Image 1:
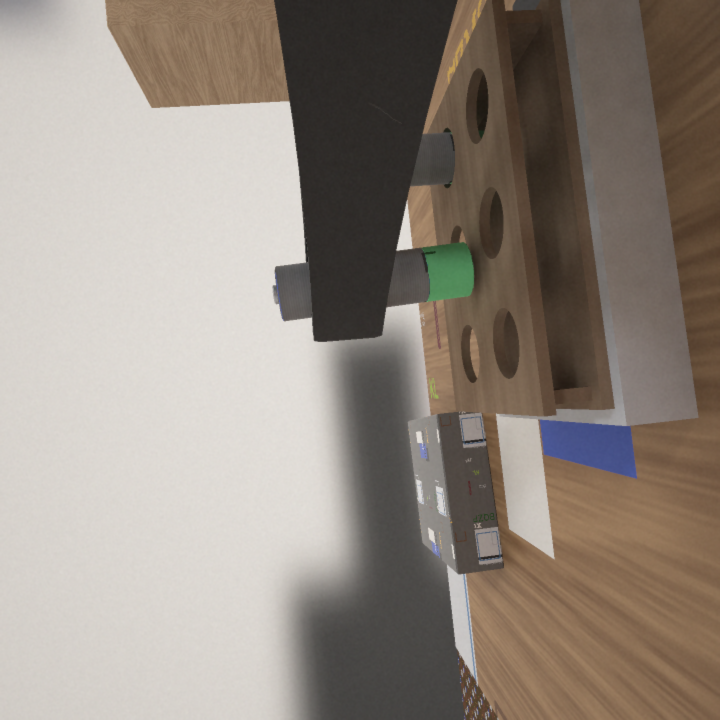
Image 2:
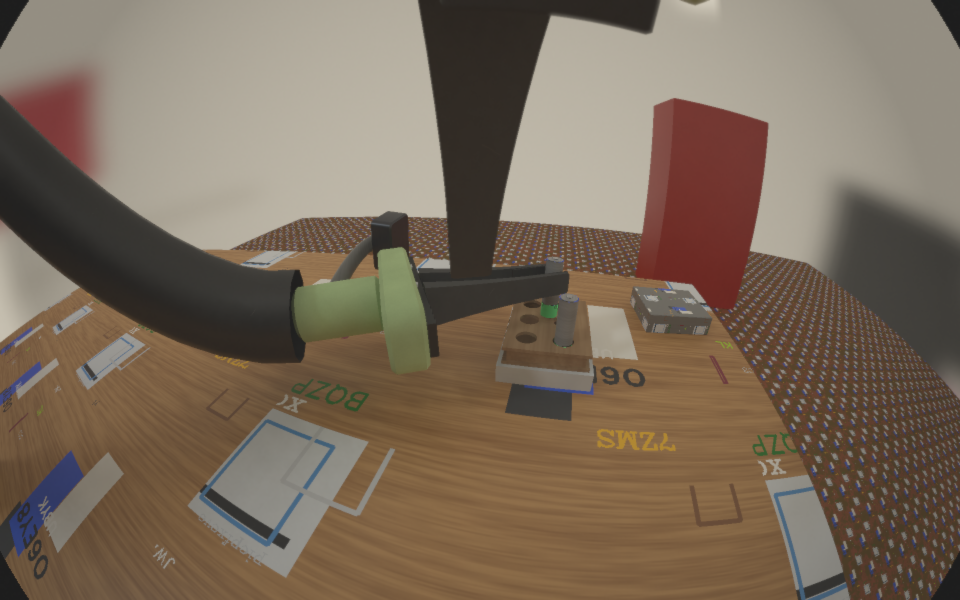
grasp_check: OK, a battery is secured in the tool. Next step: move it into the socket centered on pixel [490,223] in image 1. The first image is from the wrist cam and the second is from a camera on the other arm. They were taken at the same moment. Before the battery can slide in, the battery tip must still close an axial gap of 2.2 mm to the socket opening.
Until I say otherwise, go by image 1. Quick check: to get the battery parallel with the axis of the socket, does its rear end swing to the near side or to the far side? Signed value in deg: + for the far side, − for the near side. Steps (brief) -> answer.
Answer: If it were straight, the battery would be seen about 73° from end-on
It's seen about 74° from end-on
Its rear end leans 74 - 73 = 1° to the far side, so its tip points to the near side
Final answer: -1
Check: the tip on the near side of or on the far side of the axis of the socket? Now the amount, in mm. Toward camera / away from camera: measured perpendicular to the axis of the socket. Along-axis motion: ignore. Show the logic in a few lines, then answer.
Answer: Image 1: tip at x=466, y=269, socket at x=490, y=223
Image 2: tip at x=548, y=314, socket at x=529, y=319
Let g be the gap along the axis, d the offset away from image 1's camera, and s the offset downward in image 1
s ≈ 10.7 mm
In image 1 it looks 6.5 mm out along the axis: 0.94 g + 0.34 d - 0.01 s = 6.5
In image 2 it looks 16.0 mm across the axis (right is positive): 0.96 d + 0.29 s = 16.0
Solving: g = 2.2 mm, d = 13.4 mm
Final answer: far side, 13.4 mm
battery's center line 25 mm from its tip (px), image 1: x=373, y=281
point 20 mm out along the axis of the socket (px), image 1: x=408, y=229
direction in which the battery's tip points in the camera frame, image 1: [0.99, -0.14, 0.08]
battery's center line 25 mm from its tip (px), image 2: x=551, y=287
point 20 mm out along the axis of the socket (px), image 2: x=531, y=298
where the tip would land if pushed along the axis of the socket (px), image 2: x=548, y=316
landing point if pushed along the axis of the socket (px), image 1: x=474, y=268
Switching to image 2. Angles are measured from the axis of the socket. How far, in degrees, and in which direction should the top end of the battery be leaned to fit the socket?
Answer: 2° to the left
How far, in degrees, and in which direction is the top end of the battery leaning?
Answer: 2° to the right
